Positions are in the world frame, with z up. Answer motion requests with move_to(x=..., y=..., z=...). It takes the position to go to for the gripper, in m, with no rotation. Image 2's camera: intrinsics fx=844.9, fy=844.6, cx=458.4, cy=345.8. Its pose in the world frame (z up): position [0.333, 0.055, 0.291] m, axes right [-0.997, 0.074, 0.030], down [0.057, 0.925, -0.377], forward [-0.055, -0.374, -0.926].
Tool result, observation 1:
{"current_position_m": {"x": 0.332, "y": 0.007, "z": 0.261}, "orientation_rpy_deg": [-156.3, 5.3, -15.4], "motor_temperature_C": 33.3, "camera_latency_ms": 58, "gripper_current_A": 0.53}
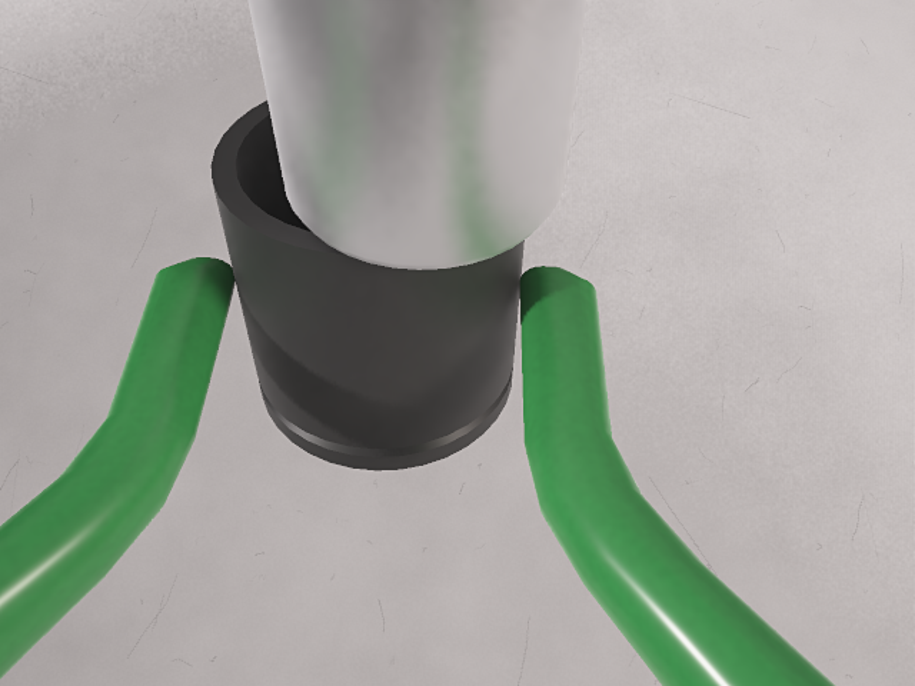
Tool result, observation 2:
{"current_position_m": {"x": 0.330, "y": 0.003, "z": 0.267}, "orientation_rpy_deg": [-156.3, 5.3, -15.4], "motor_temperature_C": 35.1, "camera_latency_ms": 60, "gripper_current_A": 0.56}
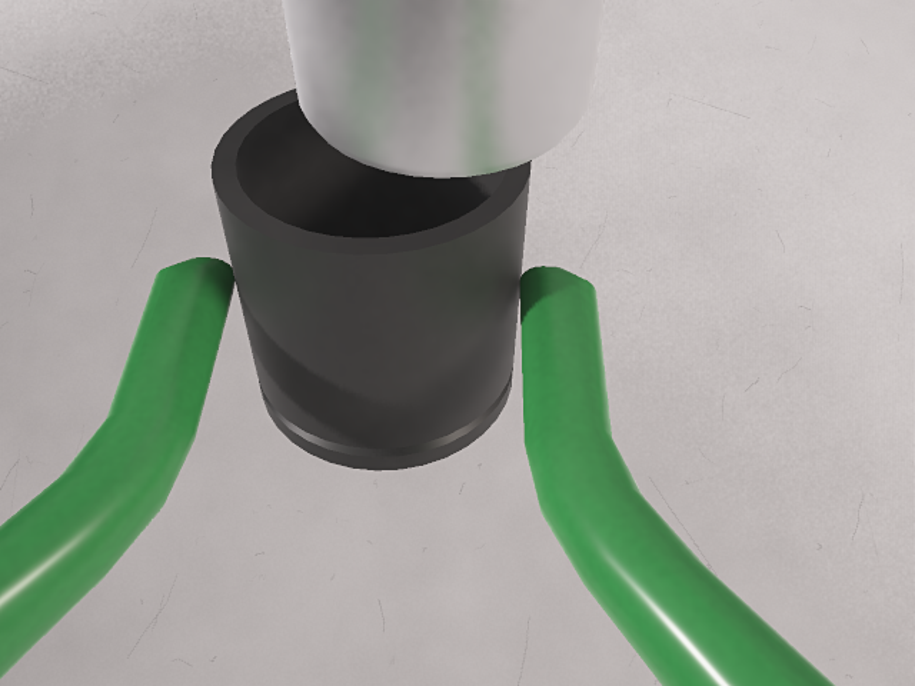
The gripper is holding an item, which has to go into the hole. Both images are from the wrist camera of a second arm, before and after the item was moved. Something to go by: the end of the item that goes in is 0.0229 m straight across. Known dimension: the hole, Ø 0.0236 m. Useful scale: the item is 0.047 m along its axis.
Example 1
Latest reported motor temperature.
35.1 C
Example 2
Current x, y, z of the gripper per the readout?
{"x": 0.330, "y": 0.003, "z": 0.267}
